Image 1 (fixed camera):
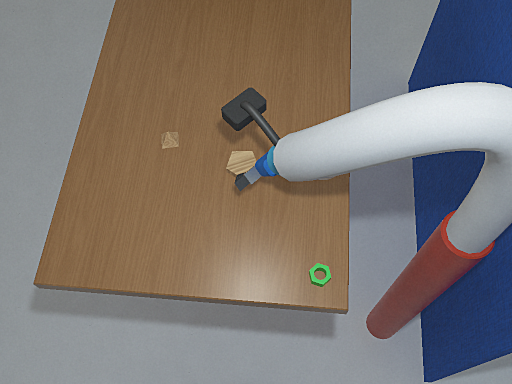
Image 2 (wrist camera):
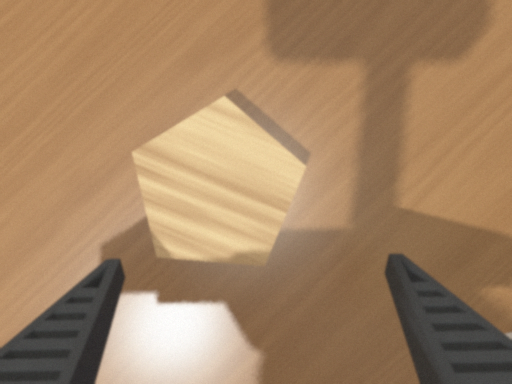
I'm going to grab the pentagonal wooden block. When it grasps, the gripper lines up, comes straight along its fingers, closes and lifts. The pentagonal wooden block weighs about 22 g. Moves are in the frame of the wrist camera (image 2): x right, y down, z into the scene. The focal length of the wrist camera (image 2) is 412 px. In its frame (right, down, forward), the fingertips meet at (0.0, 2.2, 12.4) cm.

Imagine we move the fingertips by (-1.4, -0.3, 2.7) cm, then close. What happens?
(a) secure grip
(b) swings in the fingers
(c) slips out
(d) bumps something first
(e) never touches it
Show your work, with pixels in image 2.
Open fingertips: (109, 247) and (326, 243)
Their height above the table: 0.6 cm
Way in: clear.
The fingers overlap it by 1.2 cm from their tips.
Width at the pads: 4.1 cm
Once gripped, the pads press on it about 20° from head-on.
Weight: about 22 g
Center of mass: (218, 187)
The pads can hold that.
Answer: a
